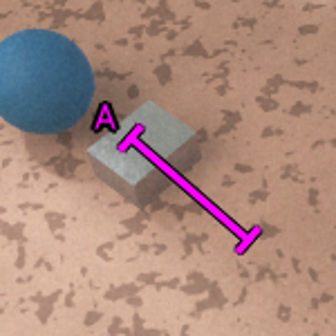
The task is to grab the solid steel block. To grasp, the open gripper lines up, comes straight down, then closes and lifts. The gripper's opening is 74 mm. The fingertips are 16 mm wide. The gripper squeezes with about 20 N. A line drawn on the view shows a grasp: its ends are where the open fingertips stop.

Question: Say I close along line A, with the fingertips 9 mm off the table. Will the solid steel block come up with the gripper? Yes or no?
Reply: No
